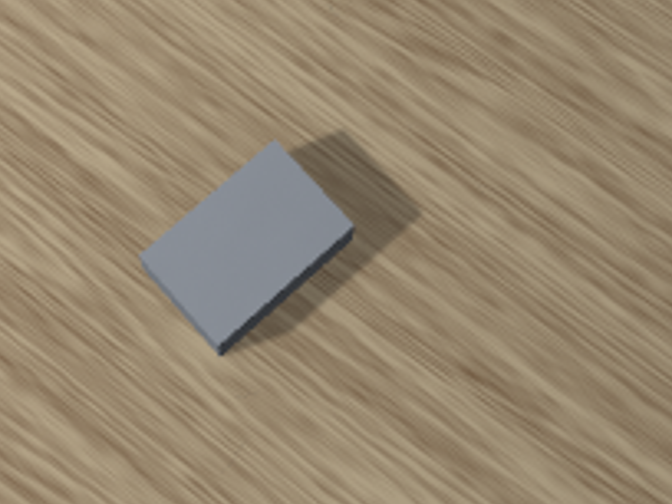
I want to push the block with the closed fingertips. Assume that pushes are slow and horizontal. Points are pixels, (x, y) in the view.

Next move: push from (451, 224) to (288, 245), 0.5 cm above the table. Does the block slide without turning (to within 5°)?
Yes.

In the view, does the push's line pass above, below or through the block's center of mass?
Through it

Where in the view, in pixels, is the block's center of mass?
(247, 247)

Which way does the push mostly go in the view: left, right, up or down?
left
